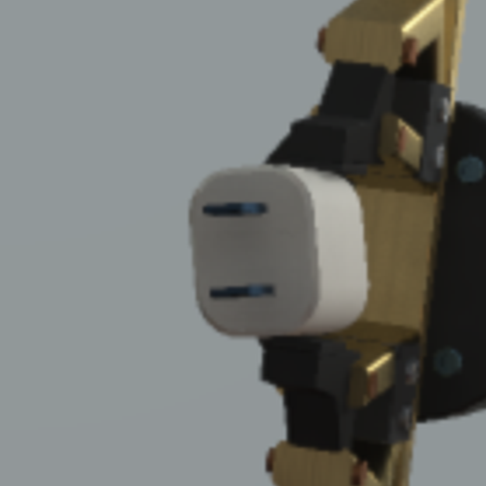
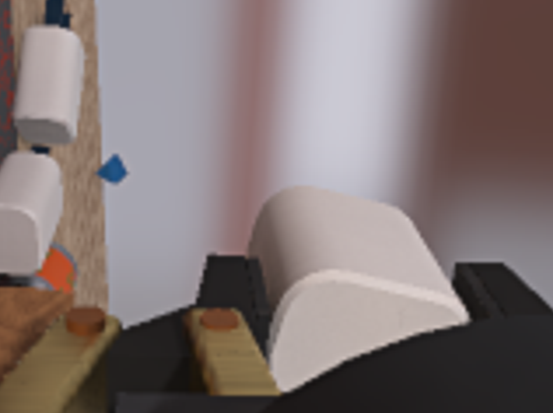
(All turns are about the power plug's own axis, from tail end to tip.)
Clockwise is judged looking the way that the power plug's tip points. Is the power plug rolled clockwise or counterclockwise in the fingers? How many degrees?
clockwise, 12°

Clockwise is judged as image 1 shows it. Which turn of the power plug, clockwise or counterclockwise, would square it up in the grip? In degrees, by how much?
clockwise, 12°

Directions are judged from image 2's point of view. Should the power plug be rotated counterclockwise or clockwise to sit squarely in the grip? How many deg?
counterclockwise, 12°
